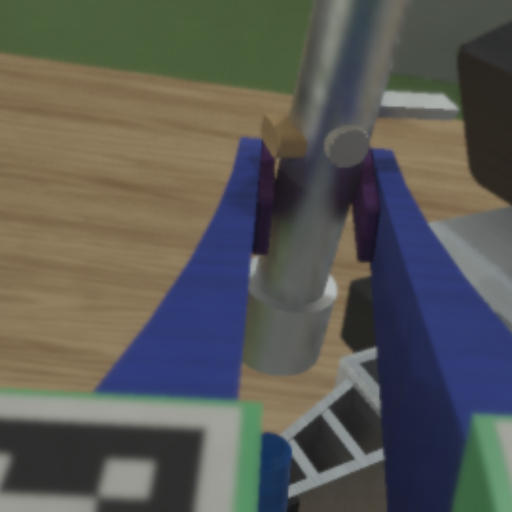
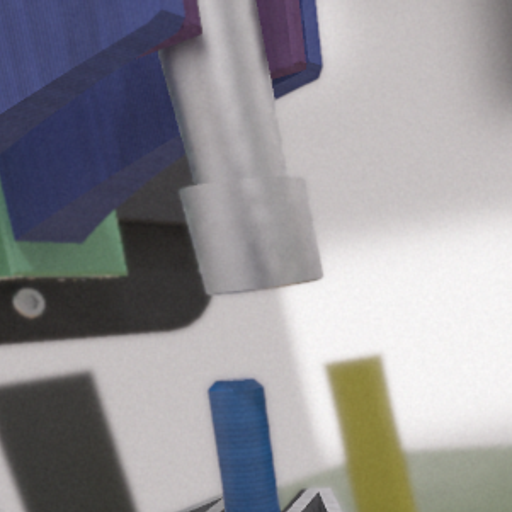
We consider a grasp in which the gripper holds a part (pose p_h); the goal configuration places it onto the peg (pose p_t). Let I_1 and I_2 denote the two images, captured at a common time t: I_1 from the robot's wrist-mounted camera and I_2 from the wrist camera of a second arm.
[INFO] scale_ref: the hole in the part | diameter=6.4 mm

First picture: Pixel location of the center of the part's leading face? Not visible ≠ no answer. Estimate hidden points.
(273, 344)

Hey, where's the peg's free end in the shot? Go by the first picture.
(267, 445)

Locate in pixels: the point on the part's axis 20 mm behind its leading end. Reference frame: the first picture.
(310, 202)

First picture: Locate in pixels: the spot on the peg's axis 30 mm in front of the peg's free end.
(284, 224)

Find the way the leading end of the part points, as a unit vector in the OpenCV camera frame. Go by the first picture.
[-0.24, 0.91, 0.35]

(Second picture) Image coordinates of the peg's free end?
(234, 378)

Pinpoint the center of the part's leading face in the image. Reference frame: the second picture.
(267, 287)

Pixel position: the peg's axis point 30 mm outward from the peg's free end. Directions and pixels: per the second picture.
(190, 59)

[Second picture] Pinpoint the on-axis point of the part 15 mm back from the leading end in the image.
(227, 113)

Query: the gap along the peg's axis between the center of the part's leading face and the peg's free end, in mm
9.1

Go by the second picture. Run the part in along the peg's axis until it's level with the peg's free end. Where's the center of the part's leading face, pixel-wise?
(278, 380)

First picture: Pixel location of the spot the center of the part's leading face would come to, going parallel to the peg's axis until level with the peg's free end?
(269, 404)

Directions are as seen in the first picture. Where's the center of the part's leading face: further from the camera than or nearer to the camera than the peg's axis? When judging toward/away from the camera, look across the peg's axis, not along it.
Further

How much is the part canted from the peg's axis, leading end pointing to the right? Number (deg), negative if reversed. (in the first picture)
-8

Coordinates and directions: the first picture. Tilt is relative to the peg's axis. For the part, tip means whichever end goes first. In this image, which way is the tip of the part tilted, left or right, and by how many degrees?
Left, 8 degrees

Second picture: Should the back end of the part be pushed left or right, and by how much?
Right, 6°

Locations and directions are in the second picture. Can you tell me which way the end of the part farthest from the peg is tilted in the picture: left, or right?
Left
